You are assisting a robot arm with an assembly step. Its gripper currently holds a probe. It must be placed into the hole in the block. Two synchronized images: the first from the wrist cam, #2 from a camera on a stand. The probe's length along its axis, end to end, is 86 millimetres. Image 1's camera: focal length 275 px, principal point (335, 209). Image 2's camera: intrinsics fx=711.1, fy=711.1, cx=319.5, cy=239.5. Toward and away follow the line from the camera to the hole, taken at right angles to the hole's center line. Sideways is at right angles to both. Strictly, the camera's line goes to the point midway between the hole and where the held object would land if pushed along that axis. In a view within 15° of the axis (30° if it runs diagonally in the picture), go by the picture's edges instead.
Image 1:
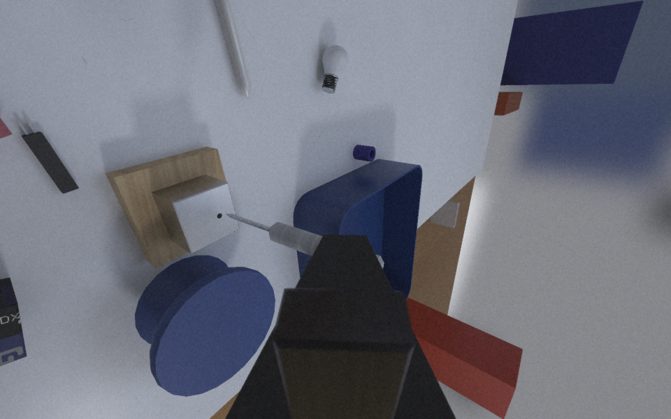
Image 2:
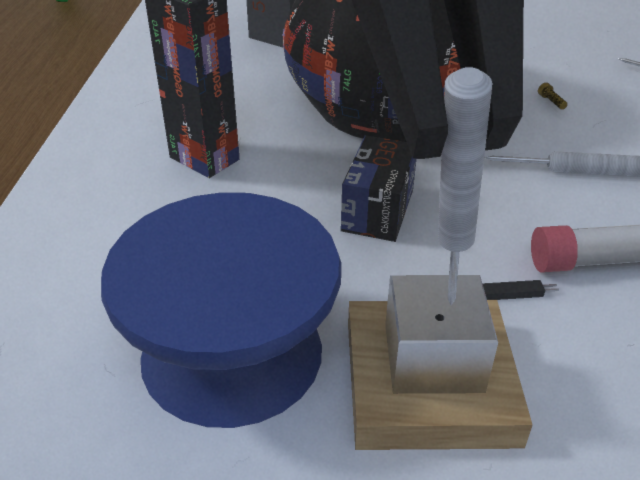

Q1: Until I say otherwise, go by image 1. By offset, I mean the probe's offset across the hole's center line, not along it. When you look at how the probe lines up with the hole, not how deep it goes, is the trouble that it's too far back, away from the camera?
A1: No
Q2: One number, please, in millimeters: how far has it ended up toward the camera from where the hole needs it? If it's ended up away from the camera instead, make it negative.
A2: +1.4 mm
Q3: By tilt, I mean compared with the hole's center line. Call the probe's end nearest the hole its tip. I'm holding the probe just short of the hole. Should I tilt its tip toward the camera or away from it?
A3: Away from the camera.
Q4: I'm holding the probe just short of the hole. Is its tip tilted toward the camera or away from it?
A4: Toward the camera.
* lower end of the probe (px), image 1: (226, 214)
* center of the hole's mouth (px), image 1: (219, 215)
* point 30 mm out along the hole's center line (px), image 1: (253, 231)
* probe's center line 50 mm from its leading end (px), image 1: (306, 242)
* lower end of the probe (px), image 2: (451, 304)
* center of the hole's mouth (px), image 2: (439, 317)
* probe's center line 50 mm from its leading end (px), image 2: (459, 193)
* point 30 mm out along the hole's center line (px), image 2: (452, 243)
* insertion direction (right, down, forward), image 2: [-0.01, 0.76, 0.65]
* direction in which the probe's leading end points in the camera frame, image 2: [0.10, 0.62, 0.78]
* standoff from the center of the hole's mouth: 0.0064 m
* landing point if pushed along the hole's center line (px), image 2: (448, 319)
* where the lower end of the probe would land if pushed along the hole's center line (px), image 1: (219, 211)
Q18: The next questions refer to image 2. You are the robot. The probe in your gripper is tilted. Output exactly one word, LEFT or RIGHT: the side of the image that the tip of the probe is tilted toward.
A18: RIGHT
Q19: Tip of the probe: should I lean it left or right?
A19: Left.
